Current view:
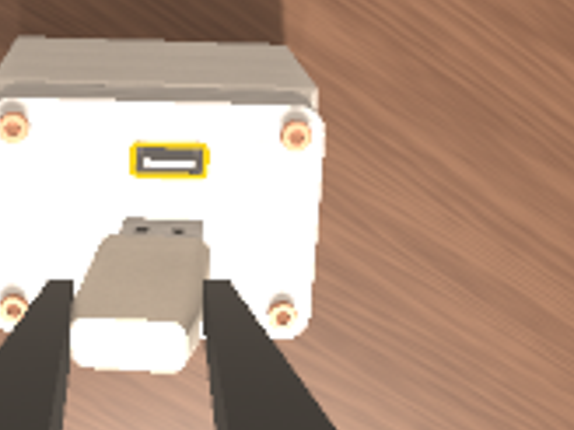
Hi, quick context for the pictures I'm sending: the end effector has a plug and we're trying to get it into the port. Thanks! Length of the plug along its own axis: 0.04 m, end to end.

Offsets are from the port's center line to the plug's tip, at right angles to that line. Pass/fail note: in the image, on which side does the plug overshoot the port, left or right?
Left

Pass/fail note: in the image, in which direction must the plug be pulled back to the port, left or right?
Right

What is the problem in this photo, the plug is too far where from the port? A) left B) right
A

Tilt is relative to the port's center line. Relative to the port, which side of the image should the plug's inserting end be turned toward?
Left

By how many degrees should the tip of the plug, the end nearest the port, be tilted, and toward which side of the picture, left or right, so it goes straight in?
7.3° to the left

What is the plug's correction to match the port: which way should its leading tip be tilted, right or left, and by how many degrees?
Left, 7.3 degrees
